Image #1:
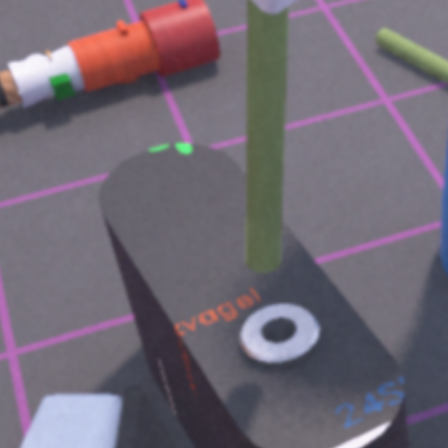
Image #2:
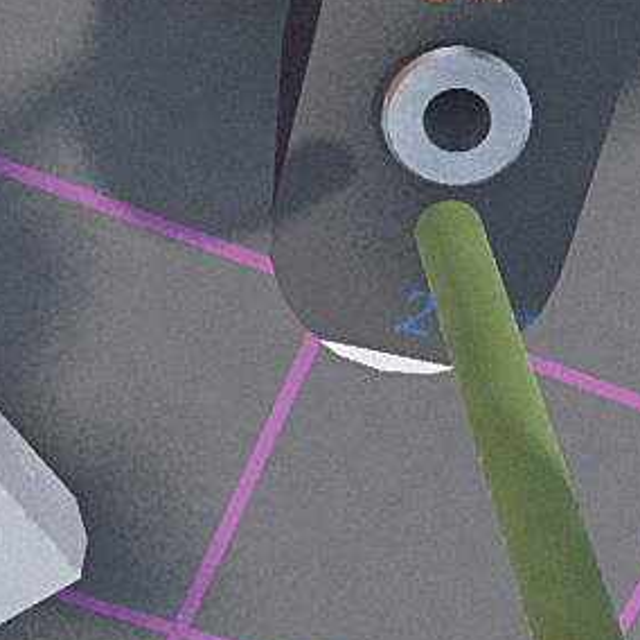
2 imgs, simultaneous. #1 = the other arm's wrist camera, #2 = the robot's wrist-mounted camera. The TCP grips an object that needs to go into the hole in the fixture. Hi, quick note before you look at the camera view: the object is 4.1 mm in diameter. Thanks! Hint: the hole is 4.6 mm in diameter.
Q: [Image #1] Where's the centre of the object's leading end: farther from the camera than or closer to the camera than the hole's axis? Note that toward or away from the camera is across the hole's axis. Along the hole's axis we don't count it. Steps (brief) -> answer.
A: Image #1: tip at (263, 260), hole at (278, 330)
Image #2: tip at (448, 230), hole at (457, 120)
Let g be the gap along the axis, d the offset away from image #1's camera, and s the offset to the right in image #1
s ≈ -0.3 mm
In image #1 it looks 8.3 mm out along the axis: 0.71 g + 0.71 d = 8.3
In image #2 it looks 6.4 mm out along the axis: 0.38 g - 0.7 d + 0.6 s = 6.4
Solving: g = 13.7 mm, d = -2.0 mm
Answer: closer
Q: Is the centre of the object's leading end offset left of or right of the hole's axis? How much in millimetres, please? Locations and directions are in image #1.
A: 0.3 mm left
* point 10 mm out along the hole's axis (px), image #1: (267, 272)
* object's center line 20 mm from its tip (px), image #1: (265, 121)
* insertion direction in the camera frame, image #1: [0.04, 0.74, 0.67]
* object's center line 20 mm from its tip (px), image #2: (510, 425)
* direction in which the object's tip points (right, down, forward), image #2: [-0.18, -0.59, 0.78]
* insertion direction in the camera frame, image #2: [-0.07, -0.52, 0.85]
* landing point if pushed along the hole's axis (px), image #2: (438, 141)
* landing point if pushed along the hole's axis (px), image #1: (278, 341)
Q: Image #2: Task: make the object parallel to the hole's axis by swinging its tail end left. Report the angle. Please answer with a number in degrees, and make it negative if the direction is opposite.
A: 6
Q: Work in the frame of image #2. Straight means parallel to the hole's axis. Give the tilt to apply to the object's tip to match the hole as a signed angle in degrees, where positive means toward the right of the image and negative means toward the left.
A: +6°
